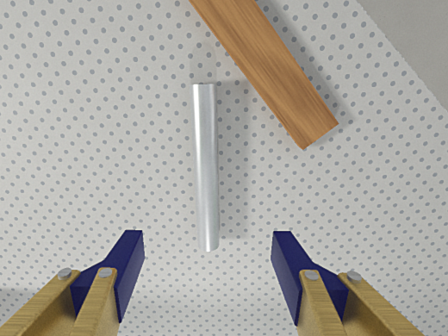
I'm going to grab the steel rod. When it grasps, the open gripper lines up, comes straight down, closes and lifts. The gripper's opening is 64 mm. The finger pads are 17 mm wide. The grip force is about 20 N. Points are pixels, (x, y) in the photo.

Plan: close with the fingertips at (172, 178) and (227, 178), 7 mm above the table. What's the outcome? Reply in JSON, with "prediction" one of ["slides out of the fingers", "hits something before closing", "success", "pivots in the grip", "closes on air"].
{"prediction": "success"}
